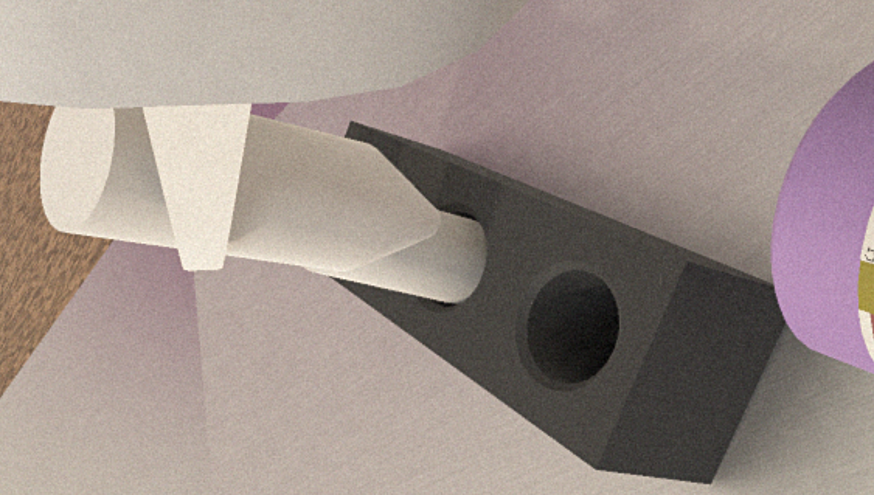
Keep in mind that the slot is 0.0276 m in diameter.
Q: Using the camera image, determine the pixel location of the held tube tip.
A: (428, 222)
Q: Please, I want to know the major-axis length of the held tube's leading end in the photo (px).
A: 31 px
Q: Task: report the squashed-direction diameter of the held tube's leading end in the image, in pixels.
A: 23 px
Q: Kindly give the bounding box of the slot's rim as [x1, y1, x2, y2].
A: [521, 268, 613, 382]
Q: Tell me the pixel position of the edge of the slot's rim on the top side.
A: (578, 269)
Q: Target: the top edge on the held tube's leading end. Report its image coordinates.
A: (431, 207)
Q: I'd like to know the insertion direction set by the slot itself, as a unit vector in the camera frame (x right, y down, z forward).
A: [0.86, 0.21, 0.46]
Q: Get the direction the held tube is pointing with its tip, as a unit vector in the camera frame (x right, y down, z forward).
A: [0.81, 0.14, 0.57]
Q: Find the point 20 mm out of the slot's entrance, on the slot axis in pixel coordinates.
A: (504, 311)
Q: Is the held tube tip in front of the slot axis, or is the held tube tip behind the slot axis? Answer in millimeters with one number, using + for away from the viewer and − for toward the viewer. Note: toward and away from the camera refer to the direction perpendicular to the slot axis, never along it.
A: -12.3
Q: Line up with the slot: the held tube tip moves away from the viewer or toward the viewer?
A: away
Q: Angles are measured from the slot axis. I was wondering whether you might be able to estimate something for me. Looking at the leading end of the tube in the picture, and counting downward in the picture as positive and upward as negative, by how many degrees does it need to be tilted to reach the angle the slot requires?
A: +3°
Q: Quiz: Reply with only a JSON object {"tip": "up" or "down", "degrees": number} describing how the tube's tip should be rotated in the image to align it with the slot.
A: {"tip": "down", "degrees": 3}
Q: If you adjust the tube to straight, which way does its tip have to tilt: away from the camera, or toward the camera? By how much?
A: Toward the camera, 7 degrees
